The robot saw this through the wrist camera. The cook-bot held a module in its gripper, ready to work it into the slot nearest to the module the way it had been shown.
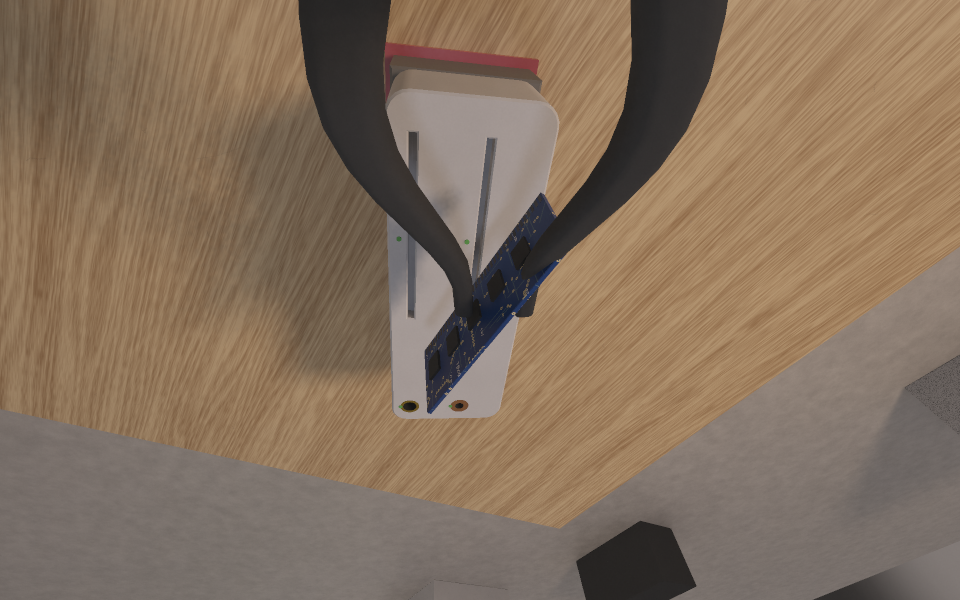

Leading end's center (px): (476, 282)
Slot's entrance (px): (479, 242)
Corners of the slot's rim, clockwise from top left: (487, 140), (495, 141), (472, 318), (466, 318)
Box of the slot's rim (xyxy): [466, 140, 495, 318]
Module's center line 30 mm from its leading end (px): (489, 341)
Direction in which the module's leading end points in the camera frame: [-0.13, -0.64, 0.75]
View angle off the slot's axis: 30°
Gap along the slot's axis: 21.9 mm
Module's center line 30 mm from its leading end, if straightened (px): (485, 338)
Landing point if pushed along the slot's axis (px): (471, 251)

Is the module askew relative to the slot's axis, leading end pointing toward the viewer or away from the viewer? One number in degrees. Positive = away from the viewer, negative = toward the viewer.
-3

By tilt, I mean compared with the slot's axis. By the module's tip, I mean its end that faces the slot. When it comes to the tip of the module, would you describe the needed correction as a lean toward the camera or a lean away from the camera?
Away

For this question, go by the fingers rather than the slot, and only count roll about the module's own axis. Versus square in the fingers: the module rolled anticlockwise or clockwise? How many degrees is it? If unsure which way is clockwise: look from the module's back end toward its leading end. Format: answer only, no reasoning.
Clockwise, 32°

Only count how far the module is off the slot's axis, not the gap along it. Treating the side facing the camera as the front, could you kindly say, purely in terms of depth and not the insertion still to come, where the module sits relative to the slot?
Behind it

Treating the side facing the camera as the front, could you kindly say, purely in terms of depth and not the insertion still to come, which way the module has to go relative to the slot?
Toward the front

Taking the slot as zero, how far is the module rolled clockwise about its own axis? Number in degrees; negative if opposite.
26

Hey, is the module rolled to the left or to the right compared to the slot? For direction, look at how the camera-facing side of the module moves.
Right
